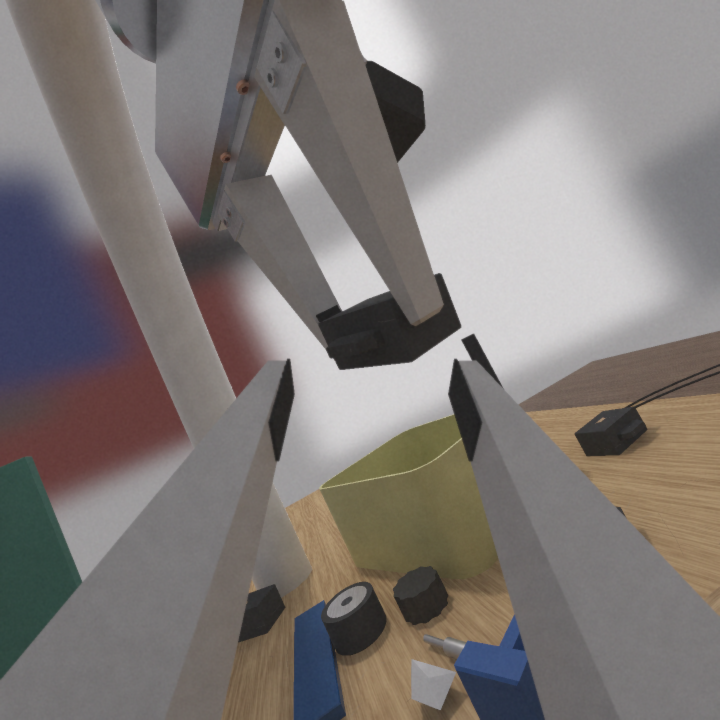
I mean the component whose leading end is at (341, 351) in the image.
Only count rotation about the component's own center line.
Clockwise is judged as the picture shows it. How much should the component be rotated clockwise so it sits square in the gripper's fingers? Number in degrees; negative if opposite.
-10.9
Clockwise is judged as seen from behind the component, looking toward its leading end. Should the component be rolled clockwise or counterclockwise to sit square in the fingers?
Clockwise
